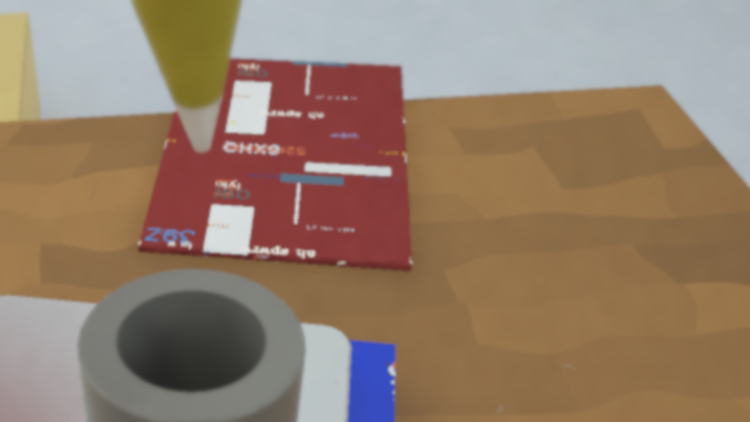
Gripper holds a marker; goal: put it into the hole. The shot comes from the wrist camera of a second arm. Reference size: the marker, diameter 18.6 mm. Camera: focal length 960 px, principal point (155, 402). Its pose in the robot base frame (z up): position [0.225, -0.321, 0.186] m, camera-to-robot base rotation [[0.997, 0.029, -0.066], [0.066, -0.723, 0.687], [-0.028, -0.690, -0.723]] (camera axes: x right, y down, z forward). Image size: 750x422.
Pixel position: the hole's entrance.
(191, 338)

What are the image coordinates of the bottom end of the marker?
(202, 146)

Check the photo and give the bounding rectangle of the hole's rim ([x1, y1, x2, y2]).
[116, 290, 266, 392]

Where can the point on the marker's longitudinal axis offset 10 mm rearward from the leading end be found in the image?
(194, 70)

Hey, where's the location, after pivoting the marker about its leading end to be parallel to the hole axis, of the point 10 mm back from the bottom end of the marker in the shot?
(202, 63)

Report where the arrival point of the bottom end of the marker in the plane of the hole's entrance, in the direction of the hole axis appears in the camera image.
(200, 315)

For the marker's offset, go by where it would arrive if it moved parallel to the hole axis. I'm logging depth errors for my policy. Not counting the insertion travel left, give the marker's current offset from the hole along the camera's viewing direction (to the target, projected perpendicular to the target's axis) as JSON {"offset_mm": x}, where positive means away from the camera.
{"offset_mm": 5}

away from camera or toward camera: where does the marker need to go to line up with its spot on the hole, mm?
toward camera, 5 mm

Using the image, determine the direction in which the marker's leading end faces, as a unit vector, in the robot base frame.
[0.08, 0.14, -0.99]

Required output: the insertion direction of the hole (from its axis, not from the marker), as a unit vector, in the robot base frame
[0.00, 0.00, -1.00]

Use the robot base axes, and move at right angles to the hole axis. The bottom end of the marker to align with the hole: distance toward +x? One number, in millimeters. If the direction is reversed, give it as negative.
-1

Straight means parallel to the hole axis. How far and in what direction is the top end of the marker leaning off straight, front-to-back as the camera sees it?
8.0° toward the camera

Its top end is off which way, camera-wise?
Toward the camera.

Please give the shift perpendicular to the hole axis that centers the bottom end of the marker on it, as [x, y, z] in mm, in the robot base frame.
[-1.1, -4.6, 0.0]

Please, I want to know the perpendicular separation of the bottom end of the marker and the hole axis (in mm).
5
